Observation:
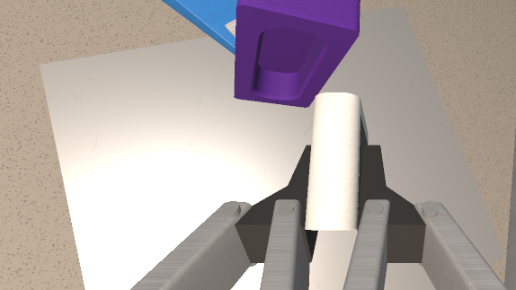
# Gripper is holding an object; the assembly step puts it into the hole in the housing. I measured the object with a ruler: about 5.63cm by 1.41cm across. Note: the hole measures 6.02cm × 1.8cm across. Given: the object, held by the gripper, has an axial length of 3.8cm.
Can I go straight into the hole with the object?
No. Roll the object 24 deg clockwise, as seen from its back end. Shift the object 23.7 mm to the left and 4.4 mm toward the viewer. Then push it straight in.
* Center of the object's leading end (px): (346, 118)
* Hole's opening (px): (283, 72)
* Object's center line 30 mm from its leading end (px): (342, 201)
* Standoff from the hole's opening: 14.7 mm
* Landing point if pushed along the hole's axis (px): (347, 82)
